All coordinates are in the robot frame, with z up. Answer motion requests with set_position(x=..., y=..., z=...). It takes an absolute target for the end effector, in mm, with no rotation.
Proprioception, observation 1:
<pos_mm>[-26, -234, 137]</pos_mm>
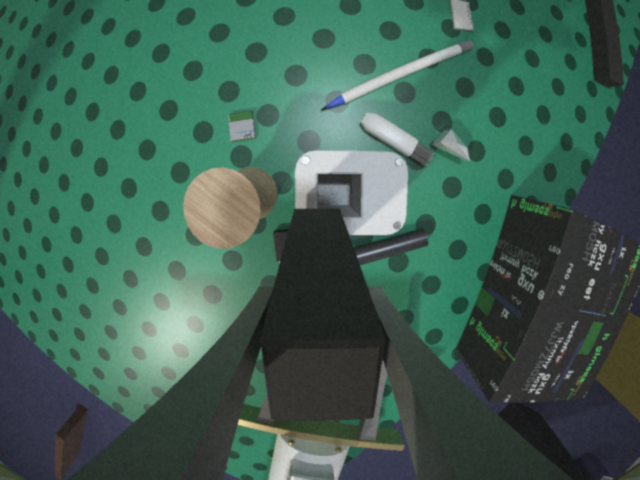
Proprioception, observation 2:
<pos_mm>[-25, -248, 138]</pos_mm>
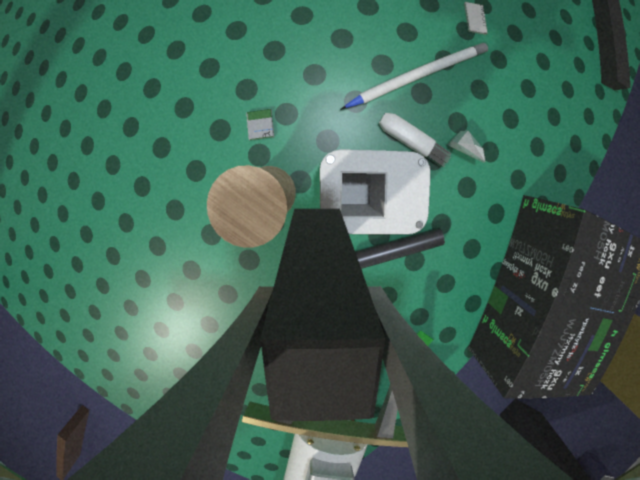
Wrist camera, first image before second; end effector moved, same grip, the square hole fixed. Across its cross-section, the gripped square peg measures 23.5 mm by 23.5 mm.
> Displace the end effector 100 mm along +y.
set_position(x=-25, y=-148, z=138)
